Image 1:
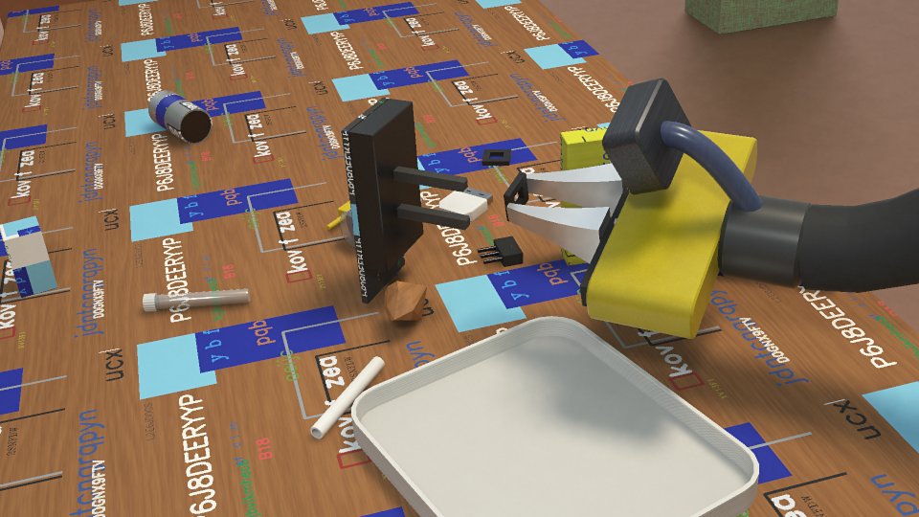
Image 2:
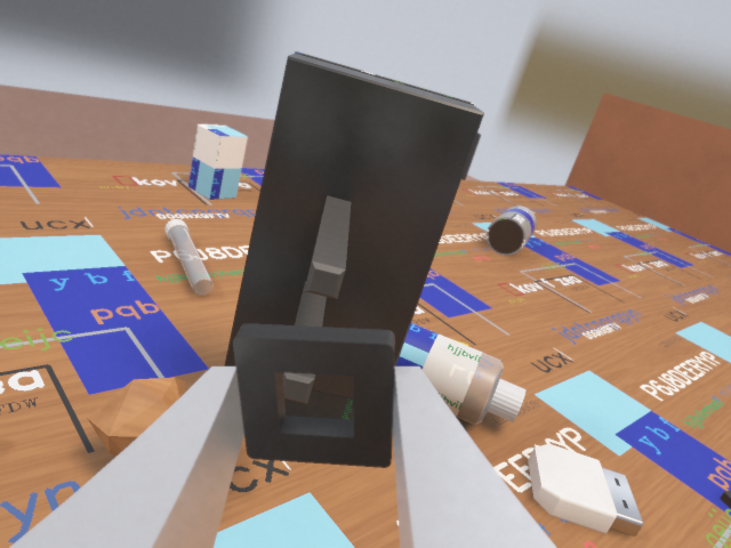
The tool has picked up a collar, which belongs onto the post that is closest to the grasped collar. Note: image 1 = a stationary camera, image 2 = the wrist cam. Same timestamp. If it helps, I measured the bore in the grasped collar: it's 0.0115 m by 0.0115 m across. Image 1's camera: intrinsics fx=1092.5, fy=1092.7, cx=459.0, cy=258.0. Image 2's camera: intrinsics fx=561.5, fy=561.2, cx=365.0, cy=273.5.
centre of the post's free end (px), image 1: (466, 185)
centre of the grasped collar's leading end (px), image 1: (513, 196)
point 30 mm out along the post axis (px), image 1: (510, 192)
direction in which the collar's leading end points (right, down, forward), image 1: [-0.87, -0.27, 0.41]
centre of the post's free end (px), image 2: (324, 282)
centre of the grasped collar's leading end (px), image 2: (319, 388)
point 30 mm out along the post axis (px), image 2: (311, 363)
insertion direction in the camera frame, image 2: [0.00, -0.40, 0.92]
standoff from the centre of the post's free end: 31.0 mm
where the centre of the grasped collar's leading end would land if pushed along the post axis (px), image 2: (331, 300)
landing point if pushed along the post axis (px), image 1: (467, 188)
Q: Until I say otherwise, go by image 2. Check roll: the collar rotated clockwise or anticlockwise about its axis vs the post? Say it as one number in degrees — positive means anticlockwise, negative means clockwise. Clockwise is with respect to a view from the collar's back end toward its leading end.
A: 15
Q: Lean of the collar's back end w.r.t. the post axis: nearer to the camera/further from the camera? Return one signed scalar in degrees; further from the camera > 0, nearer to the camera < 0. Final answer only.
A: 3
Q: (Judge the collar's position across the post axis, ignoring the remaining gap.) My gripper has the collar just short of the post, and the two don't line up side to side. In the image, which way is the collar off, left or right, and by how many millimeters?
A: Right, 1.9 mm
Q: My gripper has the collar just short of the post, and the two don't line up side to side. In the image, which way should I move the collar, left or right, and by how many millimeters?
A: Left, 1.9 mm
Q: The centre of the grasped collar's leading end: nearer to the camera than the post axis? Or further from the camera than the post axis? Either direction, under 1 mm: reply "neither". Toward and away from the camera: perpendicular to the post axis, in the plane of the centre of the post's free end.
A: further
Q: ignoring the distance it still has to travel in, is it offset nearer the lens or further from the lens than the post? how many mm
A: further from the lens, 3.8 mm
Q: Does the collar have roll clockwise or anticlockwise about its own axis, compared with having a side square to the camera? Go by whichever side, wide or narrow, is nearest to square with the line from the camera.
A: anticlockwise
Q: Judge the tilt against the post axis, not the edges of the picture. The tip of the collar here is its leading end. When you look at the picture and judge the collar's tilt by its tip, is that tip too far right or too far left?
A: The tip is too far right.
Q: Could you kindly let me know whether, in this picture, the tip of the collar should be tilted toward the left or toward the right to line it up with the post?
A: The tip should be tilted toward the left.
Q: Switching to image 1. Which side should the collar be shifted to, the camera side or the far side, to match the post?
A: The camera side, 3.8 mm.
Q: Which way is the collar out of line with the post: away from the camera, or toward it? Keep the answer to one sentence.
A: It is out of line away from the camera.
